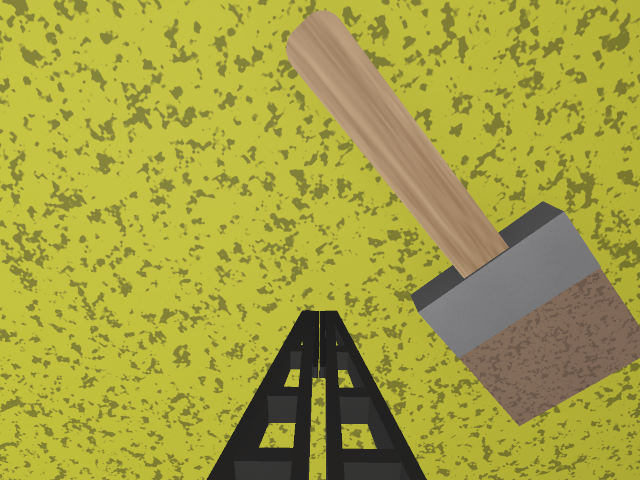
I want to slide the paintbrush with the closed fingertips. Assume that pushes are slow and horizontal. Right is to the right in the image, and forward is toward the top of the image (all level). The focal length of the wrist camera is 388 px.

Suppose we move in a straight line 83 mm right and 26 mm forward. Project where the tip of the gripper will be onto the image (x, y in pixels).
(556, 250)

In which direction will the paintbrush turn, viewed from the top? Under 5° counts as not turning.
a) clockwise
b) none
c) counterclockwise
a
